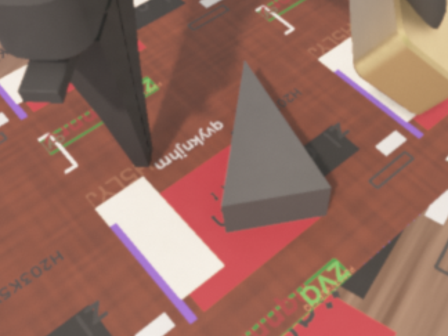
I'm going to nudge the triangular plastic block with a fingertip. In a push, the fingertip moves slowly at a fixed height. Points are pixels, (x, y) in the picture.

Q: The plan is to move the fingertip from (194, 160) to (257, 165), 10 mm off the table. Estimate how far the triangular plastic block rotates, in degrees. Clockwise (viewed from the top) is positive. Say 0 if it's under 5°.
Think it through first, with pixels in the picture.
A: In the picture, it goes mostly right.
The center of mass is at (265, 161).
The push's line passes through the center of mass.
Pushing right, through the center of mass, slides it with almost no turn.
Answer: 0
